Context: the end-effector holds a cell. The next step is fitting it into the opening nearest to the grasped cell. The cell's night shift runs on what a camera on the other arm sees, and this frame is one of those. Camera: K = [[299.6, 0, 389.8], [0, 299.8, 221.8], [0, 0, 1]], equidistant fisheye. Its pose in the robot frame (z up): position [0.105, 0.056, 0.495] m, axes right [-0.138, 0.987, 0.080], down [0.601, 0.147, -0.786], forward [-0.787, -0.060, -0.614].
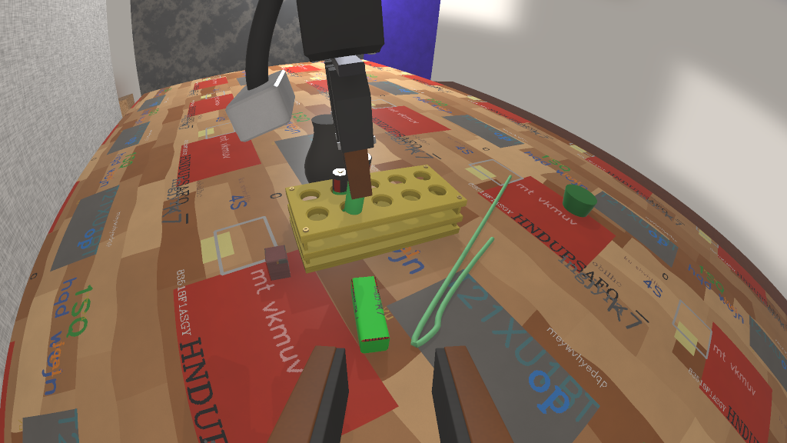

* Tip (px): [353, 209]
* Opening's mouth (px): [350, 206]
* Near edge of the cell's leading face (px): [353, 215]
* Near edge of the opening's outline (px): [350, 212]
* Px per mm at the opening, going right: 1.2
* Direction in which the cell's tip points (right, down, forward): [-0.20, 0.71, 0.68]
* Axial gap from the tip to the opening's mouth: 1.1 mm
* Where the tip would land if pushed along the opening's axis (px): [353, 210]
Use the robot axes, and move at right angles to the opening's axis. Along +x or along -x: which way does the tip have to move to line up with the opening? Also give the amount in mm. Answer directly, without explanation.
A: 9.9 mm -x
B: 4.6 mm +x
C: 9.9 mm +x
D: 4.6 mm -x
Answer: D
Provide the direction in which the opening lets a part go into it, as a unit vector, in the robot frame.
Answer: [0.00, 0.00, -1.00]
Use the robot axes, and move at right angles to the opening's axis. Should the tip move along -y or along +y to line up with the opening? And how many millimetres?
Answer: -y, 3.0 mm
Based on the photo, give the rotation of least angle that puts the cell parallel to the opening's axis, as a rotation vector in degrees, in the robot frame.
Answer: [8, -5, 0]
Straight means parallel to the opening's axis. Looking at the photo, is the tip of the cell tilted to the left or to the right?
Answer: To the left.
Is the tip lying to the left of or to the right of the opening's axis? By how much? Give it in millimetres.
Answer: Right, 1.9 mm
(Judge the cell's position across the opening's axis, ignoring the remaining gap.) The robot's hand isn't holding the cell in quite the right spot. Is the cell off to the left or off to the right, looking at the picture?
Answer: It's off to the right.
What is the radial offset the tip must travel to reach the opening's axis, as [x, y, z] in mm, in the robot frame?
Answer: [-4.6, -3.0, 0.0]
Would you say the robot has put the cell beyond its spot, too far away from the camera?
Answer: No
